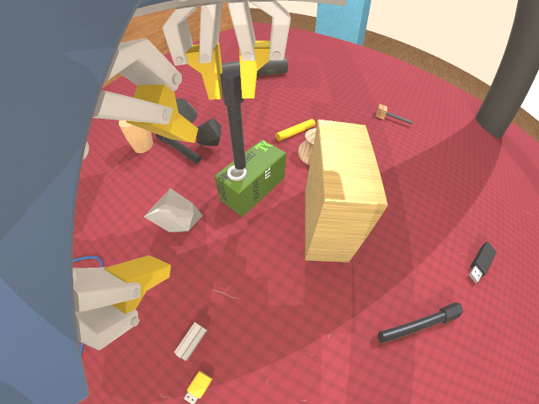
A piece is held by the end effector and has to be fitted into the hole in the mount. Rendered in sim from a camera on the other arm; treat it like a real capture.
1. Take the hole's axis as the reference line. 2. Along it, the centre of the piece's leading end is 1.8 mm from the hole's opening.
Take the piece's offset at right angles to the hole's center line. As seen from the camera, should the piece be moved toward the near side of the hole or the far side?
near

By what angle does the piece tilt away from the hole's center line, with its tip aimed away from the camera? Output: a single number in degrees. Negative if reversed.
0
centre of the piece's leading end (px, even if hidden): x=240, y=166
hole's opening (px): x=236, y=171
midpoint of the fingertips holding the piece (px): x=232, y=92
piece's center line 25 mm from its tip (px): x=237, y=142
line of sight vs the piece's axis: 45 degrees
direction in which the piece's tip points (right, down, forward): [-0.01, 0.59, 0.81]
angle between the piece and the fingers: 0 degrees
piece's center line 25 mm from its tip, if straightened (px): x=237, y=142
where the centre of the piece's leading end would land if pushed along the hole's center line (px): x=240, y=167
